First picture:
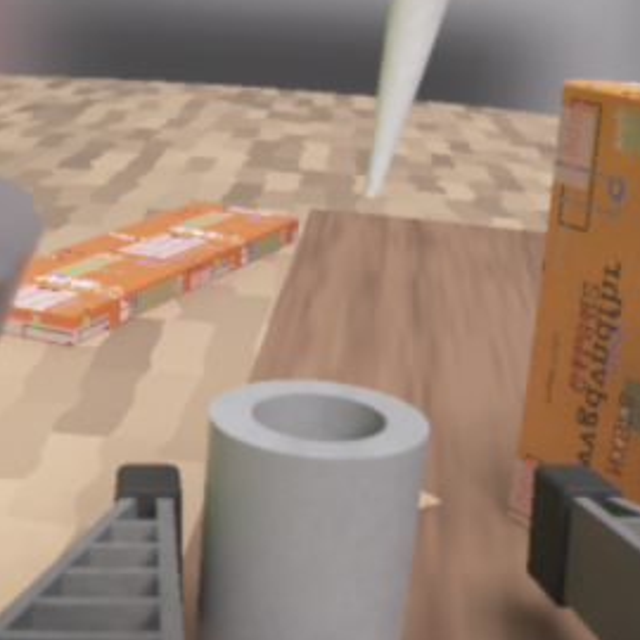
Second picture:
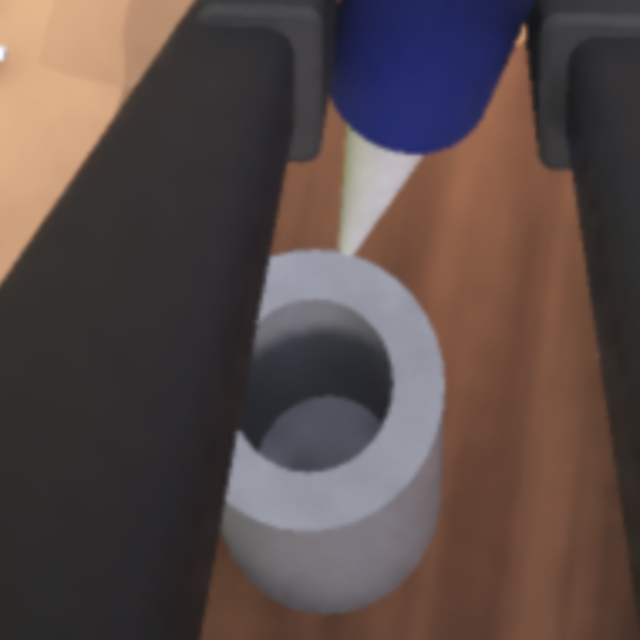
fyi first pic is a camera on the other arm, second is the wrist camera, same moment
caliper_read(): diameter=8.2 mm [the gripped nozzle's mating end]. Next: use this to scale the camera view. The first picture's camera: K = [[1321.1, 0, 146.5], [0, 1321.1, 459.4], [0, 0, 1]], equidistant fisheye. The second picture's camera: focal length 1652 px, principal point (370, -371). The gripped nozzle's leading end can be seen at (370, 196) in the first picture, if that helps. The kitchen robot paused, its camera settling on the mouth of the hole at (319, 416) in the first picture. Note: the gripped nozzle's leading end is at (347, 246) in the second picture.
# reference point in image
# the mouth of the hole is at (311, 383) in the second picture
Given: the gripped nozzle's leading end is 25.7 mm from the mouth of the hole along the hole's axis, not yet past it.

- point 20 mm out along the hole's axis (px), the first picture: (333, 250)
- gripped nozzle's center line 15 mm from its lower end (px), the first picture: (401, 70)
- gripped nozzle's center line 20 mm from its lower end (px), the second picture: (381, 151)
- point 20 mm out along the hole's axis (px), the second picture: (299, 313)
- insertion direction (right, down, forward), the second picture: [0.03, 0.65, 0.76]
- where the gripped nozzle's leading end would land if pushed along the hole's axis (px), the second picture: (357, 342)
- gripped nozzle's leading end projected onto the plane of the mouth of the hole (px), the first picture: (351, 406)
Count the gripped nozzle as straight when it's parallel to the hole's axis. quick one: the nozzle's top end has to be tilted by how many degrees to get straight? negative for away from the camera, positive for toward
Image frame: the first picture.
+2°
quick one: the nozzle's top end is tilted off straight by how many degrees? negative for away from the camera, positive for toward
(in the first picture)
-2°
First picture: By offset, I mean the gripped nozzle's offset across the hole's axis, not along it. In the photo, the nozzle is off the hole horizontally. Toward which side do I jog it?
The left side
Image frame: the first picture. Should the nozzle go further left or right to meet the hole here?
left
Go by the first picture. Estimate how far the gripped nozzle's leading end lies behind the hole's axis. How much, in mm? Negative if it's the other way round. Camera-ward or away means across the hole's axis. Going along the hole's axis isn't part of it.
4.6
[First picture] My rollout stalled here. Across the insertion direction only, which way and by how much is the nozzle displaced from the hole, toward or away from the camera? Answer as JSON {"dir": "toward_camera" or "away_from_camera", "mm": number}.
{"dir": "away_from_camera", "mm": 4.6}
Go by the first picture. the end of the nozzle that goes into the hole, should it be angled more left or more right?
right
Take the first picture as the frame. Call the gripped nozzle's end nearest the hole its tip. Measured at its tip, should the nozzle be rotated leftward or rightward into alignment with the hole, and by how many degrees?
Rightward, 9°
